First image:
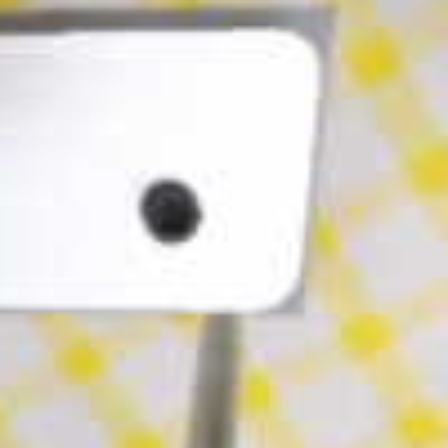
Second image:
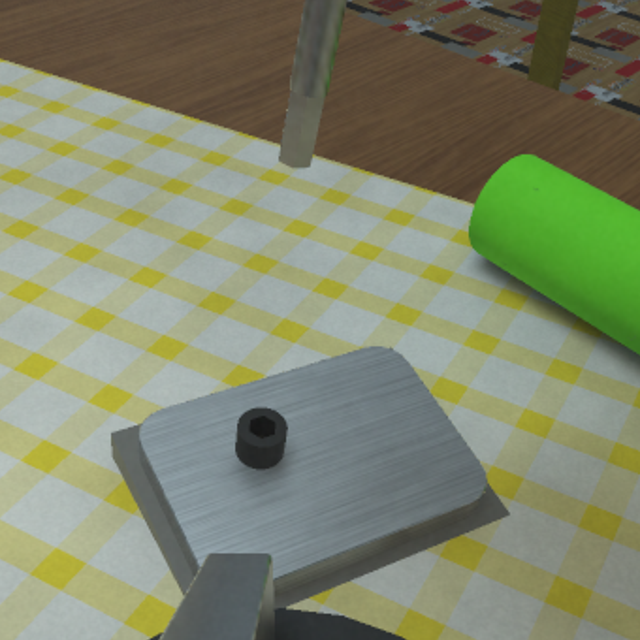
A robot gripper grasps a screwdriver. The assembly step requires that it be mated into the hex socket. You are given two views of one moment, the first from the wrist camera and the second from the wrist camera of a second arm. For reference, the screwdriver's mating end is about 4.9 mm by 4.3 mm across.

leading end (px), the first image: [223, 325]
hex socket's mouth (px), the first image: [173, 217]
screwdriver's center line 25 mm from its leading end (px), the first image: [213, 418]
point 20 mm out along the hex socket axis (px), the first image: [187, 248]
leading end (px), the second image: [294, 161]
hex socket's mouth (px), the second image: [262, 426]
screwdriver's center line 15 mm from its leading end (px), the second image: [316, 50]
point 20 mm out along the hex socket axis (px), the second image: [271, 353]
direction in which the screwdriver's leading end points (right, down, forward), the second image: [-0.21, 0.74, 0.64]
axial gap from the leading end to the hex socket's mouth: 58 mm
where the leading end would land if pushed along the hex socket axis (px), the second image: [261, 426]
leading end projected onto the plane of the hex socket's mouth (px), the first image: [174, 217]
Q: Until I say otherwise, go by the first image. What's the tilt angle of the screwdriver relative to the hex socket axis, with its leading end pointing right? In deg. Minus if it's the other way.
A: 8
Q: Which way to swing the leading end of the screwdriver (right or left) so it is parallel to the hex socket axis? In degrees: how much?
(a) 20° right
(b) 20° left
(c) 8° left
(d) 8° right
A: c
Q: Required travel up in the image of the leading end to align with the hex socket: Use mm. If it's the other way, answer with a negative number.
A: 0
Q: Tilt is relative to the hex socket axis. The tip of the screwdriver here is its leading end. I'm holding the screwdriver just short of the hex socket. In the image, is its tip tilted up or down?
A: Up
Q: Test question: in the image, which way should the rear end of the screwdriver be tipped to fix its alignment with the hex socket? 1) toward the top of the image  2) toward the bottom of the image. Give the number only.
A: 1
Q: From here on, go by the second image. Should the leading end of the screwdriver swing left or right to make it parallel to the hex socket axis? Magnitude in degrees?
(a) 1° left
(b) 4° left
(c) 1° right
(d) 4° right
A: d
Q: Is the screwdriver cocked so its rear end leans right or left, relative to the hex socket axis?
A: right
